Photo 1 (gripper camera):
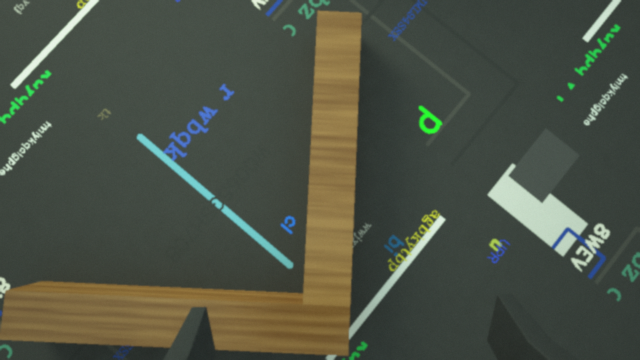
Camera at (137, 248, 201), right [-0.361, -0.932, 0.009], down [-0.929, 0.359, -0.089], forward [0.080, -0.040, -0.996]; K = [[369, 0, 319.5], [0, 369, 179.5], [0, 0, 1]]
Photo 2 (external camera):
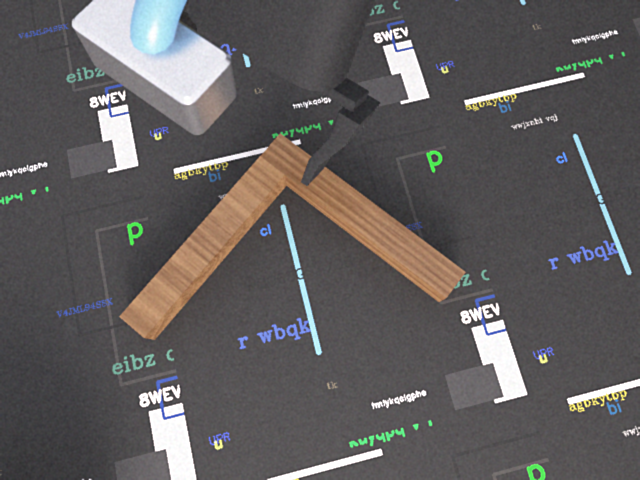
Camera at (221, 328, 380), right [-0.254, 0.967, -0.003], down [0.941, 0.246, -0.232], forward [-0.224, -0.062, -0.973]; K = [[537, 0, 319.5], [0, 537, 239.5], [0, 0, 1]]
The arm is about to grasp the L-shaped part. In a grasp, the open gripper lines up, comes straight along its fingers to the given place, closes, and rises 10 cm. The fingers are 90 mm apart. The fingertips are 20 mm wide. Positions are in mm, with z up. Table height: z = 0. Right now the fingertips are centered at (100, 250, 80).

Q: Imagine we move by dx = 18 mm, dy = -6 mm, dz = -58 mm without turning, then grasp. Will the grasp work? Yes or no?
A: Yes
